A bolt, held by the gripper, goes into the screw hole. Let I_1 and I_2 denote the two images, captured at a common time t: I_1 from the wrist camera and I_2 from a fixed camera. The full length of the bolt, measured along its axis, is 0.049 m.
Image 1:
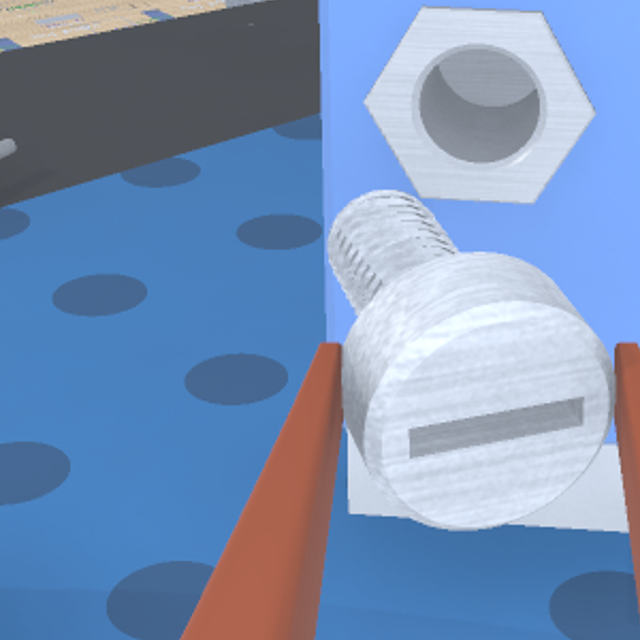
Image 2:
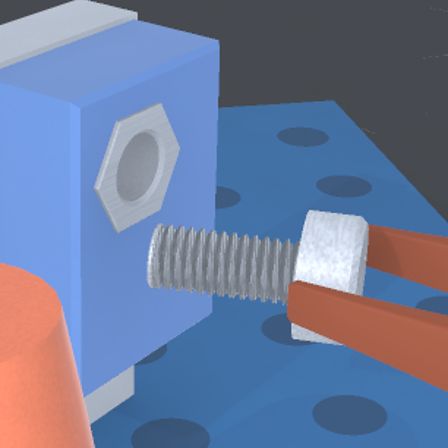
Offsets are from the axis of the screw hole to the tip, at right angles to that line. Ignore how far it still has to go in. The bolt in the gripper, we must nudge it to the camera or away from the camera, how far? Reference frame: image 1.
To the camera, 17 mm.
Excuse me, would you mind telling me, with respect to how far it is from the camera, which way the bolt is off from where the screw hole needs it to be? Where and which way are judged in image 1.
Too far from the camera
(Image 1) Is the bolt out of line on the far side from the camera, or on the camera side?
On the far side from the camera, 17 mm.
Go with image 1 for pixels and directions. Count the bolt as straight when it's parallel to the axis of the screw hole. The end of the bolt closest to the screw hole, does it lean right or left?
It leans left.
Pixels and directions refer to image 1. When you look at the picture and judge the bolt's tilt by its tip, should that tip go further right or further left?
The tip should go further right.
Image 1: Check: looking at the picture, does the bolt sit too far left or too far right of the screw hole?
Too far left
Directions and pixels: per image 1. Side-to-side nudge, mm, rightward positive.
8 mm
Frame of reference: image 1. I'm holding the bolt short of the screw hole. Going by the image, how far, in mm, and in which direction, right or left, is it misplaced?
8 mm, left
